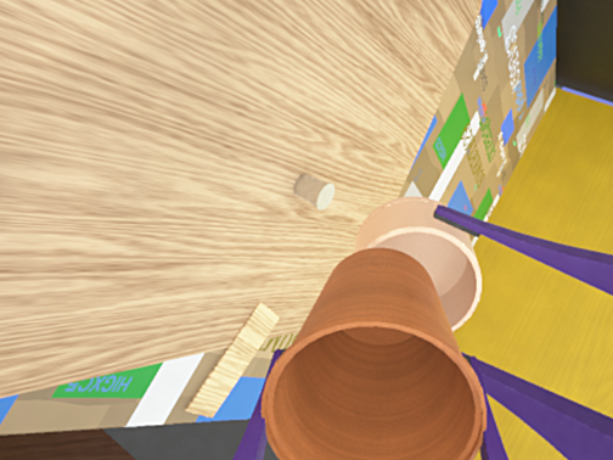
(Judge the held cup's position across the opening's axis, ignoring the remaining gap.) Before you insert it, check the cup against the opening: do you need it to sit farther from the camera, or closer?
Closer
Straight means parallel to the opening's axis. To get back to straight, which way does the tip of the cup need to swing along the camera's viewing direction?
Toward the camera
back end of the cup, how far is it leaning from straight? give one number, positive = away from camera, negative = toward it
-2°
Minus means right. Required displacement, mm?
-12.7 mm
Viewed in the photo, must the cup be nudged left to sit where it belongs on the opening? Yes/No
No
